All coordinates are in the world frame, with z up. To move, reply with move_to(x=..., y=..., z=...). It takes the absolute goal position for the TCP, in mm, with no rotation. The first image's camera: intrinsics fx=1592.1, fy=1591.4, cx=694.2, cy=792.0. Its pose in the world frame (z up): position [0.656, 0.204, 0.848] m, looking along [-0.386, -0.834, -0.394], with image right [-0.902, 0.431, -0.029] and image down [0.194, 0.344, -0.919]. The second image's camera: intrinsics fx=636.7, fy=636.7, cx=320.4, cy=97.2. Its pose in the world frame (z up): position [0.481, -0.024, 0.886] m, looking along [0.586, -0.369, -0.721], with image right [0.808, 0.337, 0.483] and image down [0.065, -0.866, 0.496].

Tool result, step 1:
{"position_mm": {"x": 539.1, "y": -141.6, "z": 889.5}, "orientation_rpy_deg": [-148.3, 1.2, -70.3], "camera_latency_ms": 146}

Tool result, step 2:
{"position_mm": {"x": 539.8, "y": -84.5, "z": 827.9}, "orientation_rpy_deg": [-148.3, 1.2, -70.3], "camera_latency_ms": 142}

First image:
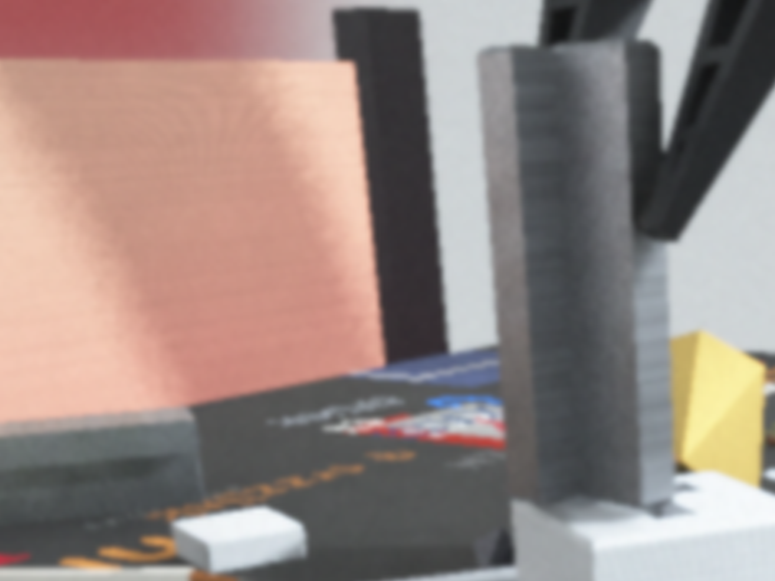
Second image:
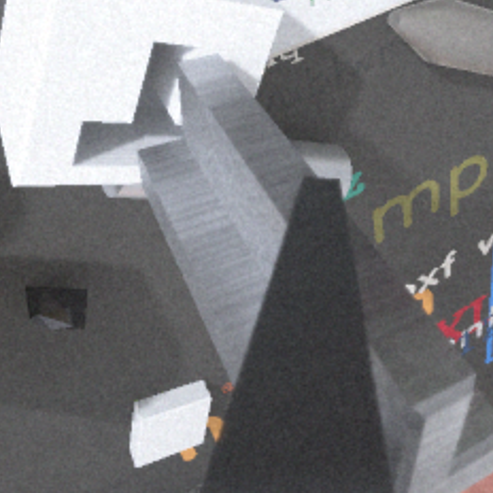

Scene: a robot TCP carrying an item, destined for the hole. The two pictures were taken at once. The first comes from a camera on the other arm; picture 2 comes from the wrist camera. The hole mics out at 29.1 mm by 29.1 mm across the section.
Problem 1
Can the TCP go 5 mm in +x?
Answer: move_to(x=544.8, y=-84.5, z=827.9)
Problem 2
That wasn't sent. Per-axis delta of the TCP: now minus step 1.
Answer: {"x": 0.7, "y": 57.1, "z": -61.6}
